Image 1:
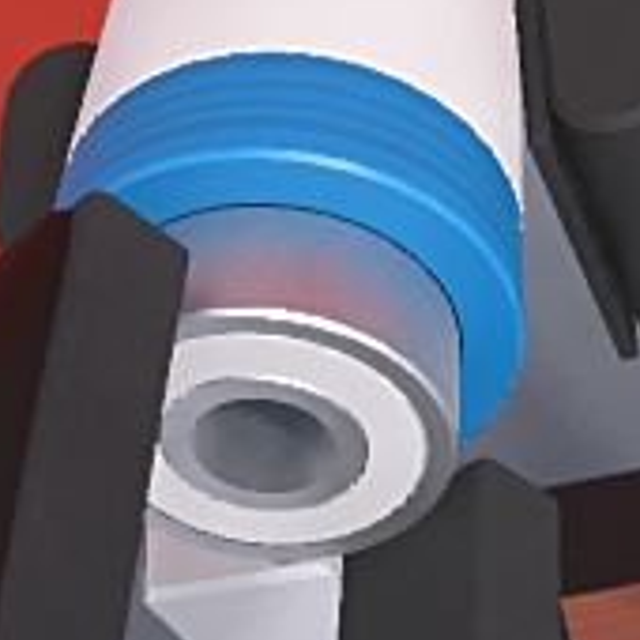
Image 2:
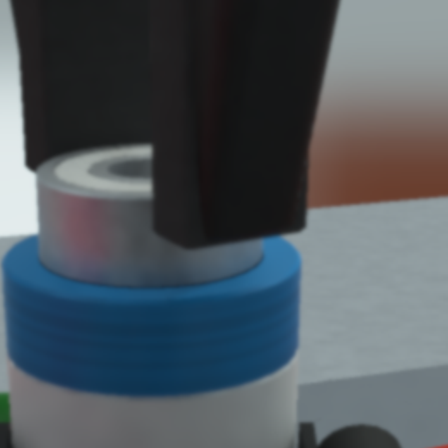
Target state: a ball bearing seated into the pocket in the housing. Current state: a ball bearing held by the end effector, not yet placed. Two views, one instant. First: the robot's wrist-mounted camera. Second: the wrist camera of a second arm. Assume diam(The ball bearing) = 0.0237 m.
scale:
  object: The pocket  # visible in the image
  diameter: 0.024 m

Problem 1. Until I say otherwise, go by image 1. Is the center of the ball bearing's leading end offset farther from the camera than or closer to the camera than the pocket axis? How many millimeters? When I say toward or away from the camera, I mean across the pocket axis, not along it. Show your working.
Image 1: leading end at [275, 342], pocket at [276, 340]
Image 2: leading end at [150, 252], pocket at [151, 254]
Let g be the gap along the axis, d the offset away from image 1's camera, and s the offset to the right in image 1
s ≈ 0.0 mm
In image 1 it looks 0.1 mm out along the axis: 0.73 g + 0.69 d = 0.1
In image 2 it looks 0.1 mm out along the axis: 0.96 g - 0.25 d - 0.12 s = 0.1
Solving: g = 0.1 mm, d = 0.0 mm
Answer: 0.0 mm
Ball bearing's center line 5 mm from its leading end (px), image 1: [268, 400]
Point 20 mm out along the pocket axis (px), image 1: [246, 590]
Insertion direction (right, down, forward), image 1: [0.00, -0.55, 0.84]
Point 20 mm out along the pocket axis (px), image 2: [148, 58]
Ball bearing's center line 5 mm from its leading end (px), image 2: [150, 206]
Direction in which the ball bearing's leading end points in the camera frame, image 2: [0.01, 0.89, 0.46]
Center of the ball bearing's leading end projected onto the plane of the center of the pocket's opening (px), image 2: [150, 254]
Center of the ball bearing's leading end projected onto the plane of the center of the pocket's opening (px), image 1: [275, 340]
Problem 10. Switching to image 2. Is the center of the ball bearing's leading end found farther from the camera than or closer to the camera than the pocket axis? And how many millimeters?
0.0 mm
